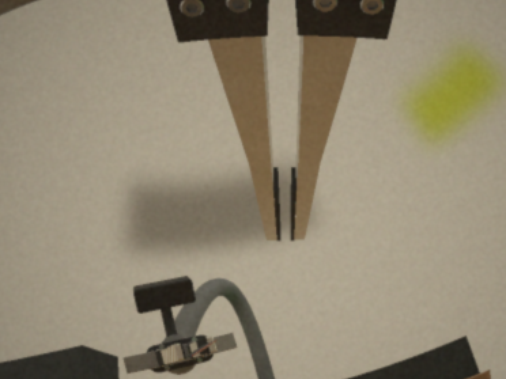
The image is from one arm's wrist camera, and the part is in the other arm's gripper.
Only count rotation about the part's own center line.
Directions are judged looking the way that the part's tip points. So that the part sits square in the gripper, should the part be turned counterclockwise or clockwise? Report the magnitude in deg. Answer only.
19° counterclockwise
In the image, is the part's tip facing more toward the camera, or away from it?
toward
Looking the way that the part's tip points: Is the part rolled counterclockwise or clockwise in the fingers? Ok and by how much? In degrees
19° clockwise
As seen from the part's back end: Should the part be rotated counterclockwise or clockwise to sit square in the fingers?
counterclockwise
